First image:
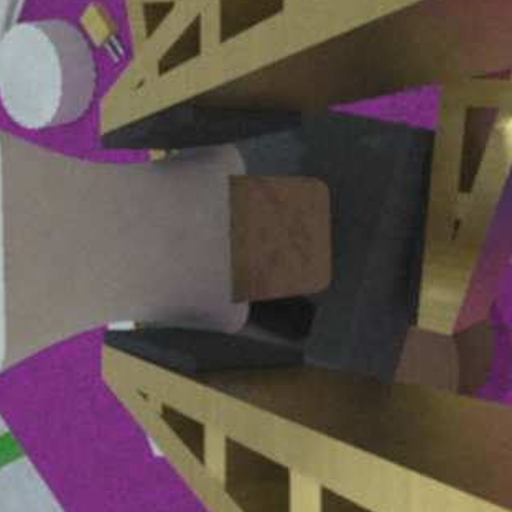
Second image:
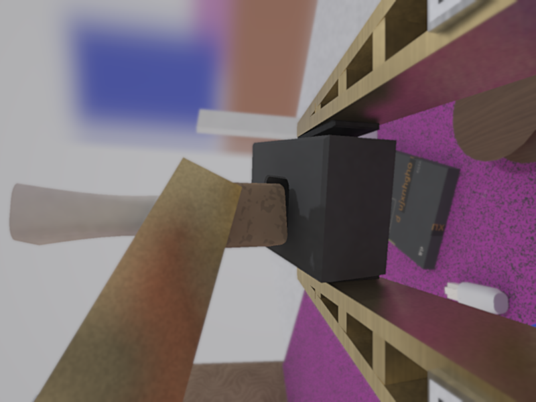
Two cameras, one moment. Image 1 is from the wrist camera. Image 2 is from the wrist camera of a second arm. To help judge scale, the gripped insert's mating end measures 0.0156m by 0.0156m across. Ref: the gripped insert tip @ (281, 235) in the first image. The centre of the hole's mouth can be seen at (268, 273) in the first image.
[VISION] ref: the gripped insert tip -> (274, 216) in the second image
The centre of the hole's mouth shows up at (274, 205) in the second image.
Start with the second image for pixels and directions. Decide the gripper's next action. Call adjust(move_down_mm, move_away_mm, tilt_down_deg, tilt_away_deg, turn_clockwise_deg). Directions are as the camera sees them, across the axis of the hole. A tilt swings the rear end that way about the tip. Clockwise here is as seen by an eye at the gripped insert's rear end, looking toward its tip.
adjust(-3.0, 6.1, 2, -2, 17)
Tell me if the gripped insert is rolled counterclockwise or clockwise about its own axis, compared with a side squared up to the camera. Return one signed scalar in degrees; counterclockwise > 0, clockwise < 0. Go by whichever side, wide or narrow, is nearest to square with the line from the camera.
7.6
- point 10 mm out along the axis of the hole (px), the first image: (230, 275)
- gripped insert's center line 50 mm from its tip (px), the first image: (11, 247)
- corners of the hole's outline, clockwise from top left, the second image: (264, 176), (288, 179), (286, 240), (262, 228)
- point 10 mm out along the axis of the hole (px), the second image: (242, 206)
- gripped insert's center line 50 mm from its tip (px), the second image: (61, 217)
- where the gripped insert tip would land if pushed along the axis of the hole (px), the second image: (284, 216)
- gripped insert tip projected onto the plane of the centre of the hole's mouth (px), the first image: (291, 235)
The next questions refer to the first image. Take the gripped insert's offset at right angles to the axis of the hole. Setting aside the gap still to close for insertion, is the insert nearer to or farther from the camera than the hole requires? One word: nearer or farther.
nearer
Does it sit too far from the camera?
No.
